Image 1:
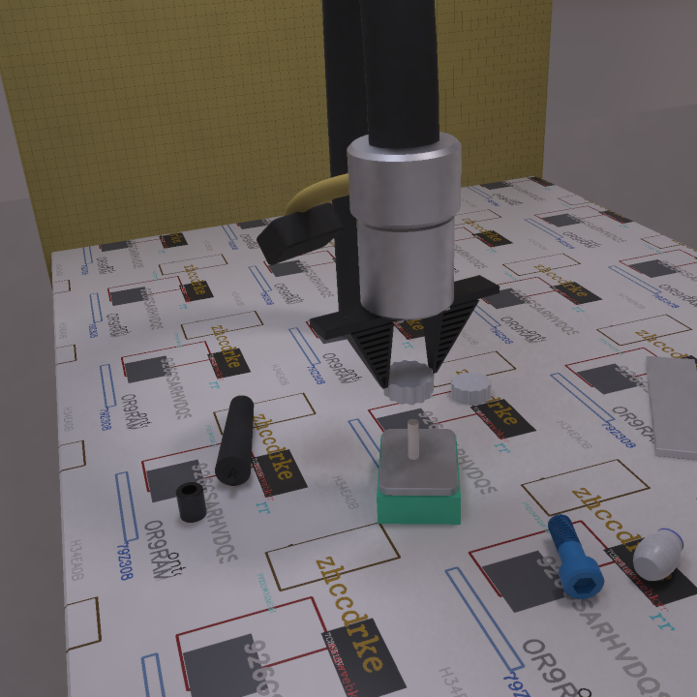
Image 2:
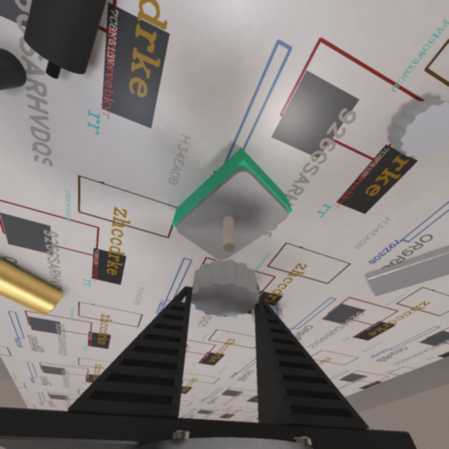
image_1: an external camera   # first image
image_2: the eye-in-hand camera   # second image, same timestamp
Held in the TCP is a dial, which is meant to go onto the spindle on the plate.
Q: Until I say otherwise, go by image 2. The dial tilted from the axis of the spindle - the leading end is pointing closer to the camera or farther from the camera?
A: Closer
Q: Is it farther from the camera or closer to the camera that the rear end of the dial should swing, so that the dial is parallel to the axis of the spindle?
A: Closer
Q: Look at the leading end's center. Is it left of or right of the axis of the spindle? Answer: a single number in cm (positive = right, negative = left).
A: -0.27
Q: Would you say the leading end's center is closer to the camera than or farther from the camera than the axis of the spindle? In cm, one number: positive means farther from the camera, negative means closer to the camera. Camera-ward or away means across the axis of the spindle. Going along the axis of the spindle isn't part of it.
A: -0.17
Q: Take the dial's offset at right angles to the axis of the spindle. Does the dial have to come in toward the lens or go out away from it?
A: out
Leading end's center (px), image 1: (408, 390)
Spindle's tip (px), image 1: (413, 421)
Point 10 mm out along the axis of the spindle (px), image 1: (412, 409)
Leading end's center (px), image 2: (225, 278)
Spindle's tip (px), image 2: (229, 247)
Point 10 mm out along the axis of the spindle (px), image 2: (229, 258)
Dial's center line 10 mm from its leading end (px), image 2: (224, 295)
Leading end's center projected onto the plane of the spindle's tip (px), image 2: (224, 245)
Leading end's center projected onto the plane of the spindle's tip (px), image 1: (408, 422)
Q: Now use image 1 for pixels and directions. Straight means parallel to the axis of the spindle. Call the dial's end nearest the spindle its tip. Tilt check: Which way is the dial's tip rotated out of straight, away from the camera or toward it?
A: The tip is rotated 4° away from the camera.
